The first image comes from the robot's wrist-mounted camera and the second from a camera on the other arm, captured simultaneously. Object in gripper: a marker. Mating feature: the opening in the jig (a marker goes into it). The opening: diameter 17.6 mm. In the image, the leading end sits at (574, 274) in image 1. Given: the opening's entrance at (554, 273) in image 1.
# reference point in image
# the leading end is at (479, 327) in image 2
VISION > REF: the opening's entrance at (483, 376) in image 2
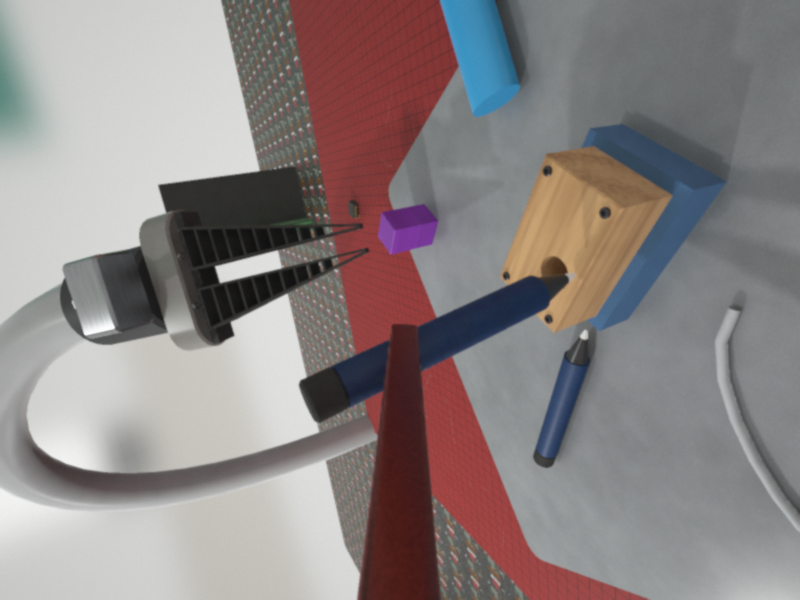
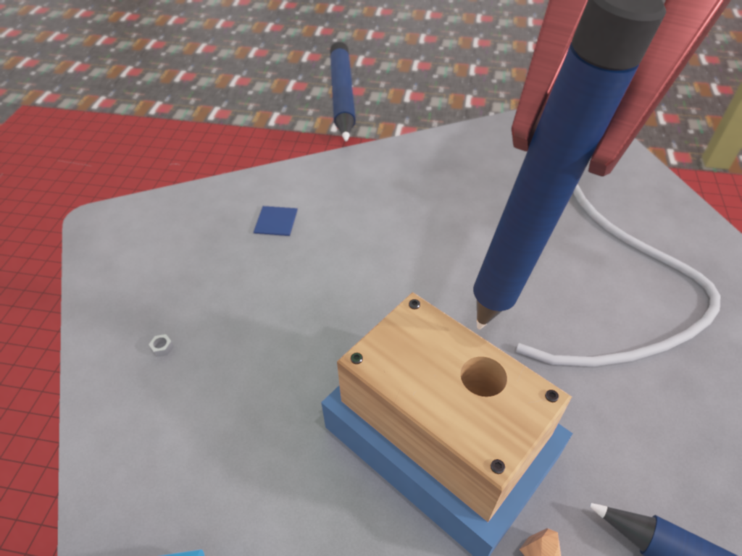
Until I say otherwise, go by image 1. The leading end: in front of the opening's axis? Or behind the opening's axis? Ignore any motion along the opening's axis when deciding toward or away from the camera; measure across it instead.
in front
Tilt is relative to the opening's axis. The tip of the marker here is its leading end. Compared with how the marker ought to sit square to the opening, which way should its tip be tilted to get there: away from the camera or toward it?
Away from the camera
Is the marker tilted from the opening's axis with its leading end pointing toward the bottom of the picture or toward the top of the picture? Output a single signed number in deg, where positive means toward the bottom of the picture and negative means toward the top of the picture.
-5.9
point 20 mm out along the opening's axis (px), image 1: (523, 283)
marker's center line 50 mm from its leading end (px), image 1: (485, 317)
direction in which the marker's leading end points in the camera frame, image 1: [0.86, -0.36, 0.36]
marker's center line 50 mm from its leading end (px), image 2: (518, 242)
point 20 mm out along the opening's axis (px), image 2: (491, 346)
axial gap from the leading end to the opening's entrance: 6.3 mm
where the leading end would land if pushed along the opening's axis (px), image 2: (477, 336)
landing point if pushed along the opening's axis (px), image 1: (583, 271)
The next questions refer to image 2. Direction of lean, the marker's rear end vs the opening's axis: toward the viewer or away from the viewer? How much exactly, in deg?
toward, 0.3°
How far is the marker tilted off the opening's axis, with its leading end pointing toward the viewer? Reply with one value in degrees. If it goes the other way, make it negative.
-0.3
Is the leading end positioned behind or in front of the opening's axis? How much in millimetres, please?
behind, 17.0 mm
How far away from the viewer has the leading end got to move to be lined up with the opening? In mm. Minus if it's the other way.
-17.0
